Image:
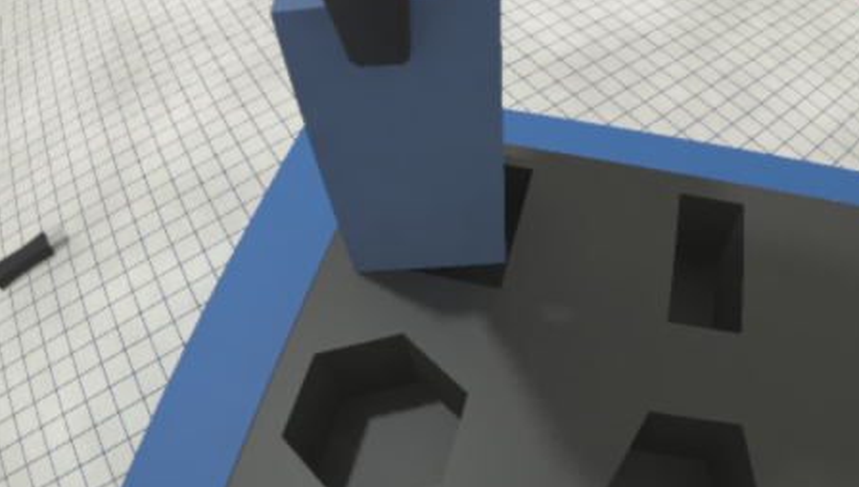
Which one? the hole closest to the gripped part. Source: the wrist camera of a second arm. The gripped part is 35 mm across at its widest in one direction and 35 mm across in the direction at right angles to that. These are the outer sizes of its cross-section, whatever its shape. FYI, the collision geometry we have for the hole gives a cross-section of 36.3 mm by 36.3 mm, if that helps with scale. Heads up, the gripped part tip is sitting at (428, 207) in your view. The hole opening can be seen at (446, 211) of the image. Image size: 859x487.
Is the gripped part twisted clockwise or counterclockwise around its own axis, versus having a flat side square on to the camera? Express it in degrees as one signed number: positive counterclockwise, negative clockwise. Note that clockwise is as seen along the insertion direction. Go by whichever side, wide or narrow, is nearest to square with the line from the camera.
-7
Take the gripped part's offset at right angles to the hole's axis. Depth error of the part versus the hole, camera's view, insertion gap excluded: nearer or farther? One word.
farther
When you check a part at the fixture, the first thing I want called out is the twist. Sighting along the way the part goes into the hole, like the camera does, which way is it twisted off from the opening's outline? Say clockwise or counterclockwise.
counterclockwise
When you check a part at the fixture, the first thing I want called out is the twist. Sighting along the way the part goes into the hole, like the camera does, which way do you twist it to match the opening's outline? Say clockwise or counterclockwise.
clockwise
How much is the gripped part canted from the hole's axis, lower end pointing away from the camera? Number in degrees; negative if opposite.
0
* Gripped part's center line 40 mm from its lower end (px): (409, 86)
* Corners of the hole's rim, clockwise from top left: (400, 146), (533, 169), (500, 289), (351, 257)
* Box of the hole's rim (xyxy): [351, 146, 533, 289]
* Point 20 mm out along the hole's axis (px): (439, 158)
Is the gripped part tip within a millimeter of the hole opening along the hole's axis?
Yes
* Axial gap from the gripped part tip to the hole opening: 0.3 mm
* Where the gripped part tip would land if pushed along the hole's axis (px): (428, 208)
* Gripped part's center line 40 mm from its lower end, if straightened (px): (409, 87)
